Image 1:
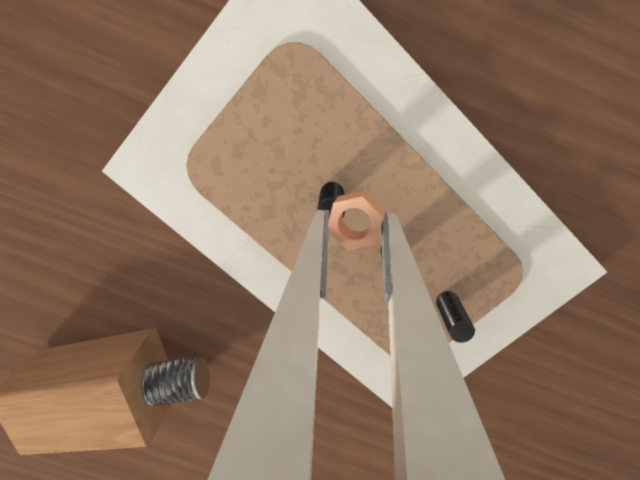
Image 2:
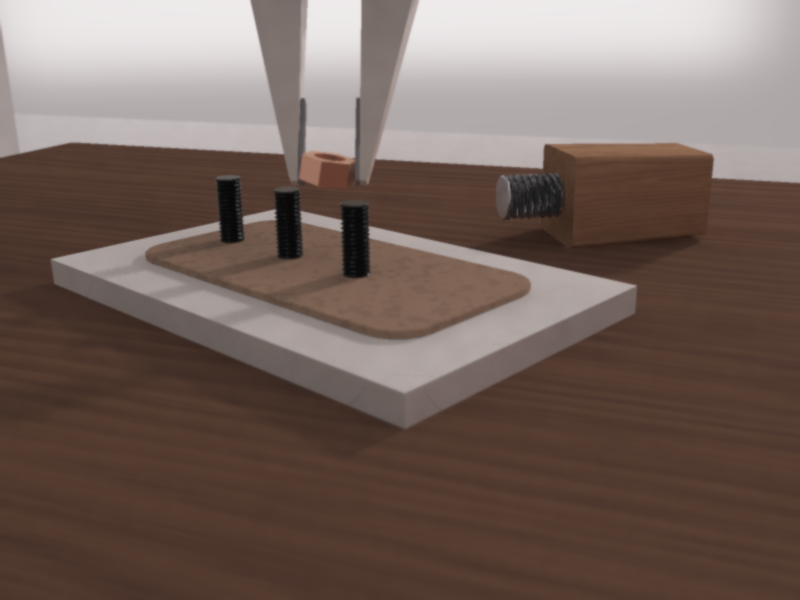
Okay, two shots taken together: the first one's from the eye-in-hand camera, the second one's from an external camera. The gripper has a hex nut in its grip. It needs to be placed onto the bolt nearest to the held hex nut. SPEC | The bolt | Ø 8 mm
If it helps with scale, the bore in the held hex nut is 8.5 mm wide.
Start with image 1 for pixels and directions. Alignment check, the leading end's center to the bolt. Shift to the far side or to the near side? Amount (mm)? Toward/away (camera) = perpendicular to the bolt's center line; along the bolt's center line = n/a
Far side, 0.2 mm
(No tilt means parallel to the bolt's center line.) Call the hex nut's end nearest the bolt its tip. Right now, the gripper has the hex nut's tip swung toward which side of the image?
Right
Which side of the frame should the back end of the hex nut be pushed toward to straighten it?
Right
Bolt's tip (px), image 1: (331, 211)
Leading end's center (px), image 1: (358, 216)
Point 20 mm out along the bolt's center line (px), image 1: (329, 237)
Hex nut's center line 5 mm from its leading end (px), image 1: (355, 221)
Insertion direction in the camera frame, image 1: [0.04, -0.36, 0.93]
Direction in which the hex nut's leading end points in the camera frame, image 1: [0.22, -0.35, 0.91]
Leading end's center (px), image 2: (326, 182)
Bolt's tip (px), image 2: (354, 202)
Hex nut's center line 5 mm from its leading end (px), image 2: (329, 164)
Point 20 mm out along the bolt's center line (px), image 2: (352, 127)
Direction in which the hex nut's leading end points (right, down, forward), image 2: [-0.17, 0.93, 0.32]
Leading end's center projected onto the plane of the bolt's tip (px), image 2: (327, 203)
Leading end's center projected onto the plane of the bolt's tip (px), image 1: (357, 209)
